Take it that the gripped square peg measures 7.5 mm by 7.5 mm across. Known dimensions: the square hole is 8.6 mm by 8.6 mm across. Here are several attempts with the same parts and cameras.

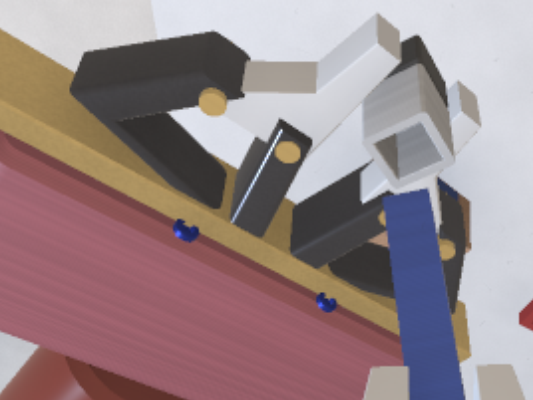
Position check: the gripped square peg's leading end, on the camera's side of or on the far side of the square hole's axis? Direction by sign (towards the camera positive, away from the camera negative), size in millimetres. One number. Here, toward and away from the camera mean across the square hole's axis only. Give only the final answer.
-5
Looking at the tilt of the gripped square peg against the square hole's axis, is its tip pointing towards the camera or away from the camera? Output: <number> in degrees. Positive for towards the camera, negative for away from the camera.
7
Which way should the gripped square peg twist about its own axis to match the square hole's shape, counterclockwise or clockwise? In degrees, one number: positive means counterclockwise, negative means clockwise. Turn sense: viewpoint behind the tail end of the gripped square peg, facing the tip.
18
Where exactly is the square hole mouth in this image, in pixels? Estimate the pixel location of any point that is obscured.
x=409, y=152

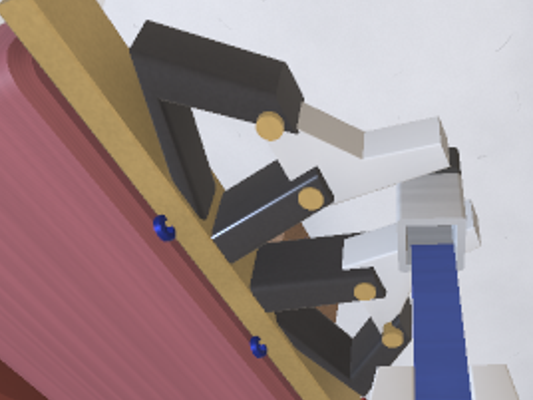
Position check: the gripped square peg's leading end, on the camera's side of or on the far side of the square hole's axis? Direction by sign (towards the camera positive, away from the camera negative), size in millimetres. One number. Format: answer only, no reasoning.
-3
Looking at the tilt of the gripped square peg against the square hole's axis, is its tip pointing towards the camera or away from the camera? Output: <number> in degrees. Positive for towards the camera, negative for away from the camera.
-8
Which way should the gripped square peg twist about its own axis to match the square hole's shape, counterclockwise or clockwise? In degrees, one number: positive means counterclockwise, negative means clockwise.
0
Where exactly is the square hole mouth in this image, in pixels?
x=431, y=246

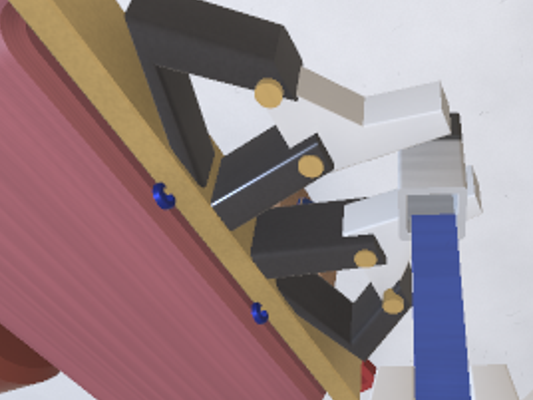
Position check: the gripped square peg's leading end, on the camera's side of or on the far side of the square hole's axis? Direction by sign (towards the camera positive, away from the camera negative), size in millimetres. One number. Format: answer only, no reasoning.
0
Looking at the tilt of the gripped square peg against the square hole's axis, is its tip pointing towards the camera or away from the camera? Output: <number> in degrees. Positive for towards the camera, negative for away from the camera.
0
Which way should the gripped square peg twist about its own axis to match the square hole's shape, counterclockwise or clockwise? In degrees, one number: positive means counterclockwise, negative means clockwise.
0
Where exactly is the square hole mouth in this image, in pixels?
x=432, y=214

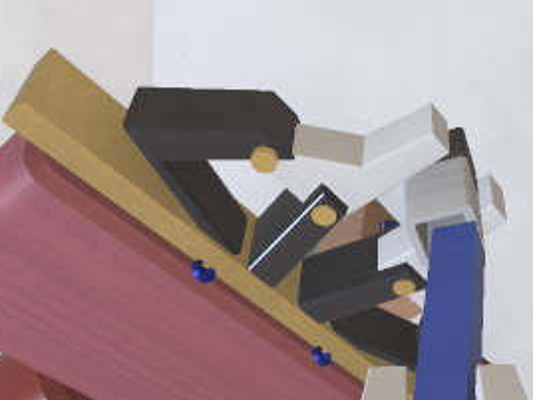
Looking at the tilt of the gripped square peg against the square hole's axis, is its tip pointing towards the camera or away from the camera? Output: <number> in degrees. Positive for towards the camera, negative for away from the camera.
-5
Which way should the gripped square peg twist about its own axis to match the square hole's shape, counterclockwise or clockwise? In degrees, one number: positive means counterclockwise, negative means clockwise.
0
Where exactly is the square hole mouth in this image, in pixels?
x=445, y=237

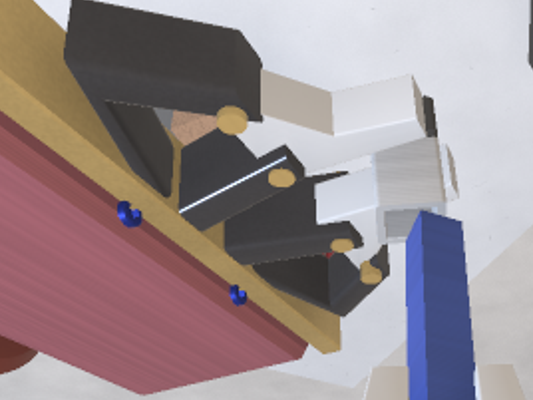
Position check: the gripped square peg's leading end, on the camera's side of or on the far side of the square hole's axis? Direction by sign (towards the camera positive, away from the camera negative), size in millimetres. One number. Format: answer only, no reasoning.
0
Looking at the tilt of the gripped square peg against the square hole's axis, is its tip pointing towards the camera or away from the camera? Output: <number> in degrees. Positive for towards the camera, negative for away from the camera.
-16
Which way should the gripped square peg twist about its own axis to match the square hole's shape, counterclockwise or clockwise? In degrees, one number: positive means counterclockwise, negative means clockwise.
21
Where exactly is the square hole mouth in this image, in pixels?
x=411, y=223

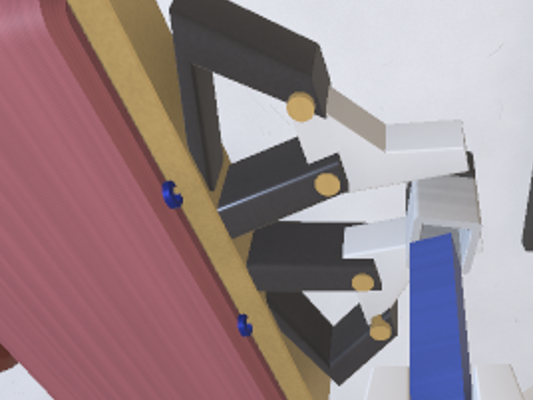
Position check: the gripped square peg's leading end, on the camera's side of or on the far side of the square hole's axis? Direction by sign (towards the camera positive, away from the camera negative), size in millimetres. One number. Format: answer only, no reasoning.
0
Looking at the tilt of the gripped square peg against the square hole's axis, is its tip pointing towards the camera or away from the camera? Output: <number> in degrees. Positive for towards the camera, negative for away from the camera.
-6
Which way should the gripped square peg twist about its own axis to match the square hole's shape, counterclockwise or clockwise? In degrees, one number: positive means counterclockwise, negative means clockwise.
-24
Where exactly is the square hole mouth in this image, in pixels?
x=443, y=246

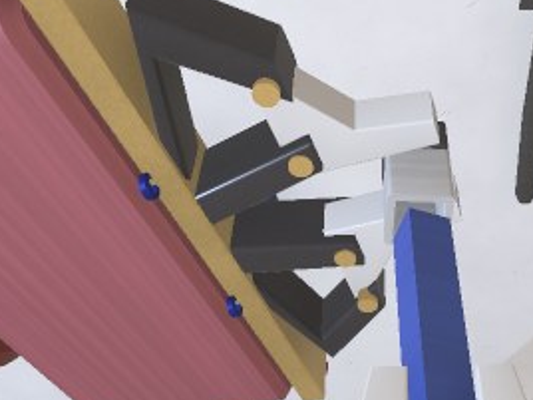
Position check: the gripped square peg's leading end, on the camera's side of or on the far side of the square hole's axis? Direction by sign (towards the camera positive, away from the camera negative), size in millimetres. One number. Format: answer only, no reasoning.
4
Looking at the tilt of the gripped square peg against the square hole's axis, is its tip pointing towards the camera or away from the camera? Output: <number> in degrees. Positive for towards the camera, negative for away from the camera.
0
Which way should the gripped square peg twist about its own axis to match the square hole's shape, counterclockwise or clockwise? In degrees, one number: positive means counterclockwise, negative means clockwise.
17
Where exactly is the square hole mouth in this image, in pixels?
x=418, y=221

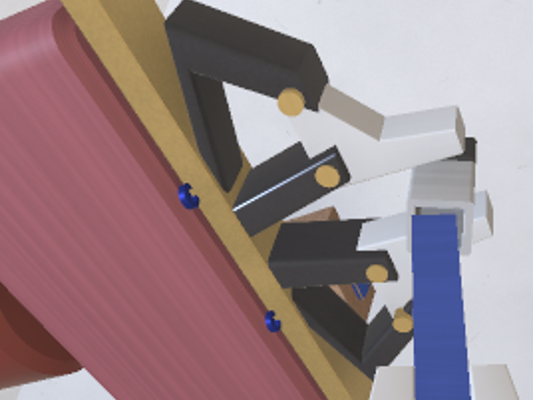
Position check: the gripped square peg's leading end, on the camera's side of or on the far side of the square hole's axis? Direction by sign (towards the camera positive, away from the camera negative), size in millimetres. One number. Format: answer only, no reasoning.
3
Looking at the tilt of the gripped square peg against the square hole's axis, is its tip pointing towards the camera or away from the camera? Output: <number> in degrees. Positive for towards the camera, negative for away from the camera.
5
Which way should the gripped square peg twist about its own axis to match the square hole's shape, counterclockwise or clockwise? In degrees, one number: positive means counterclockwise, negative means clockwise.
0
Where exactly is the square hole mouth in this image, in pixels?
x=439, y=228
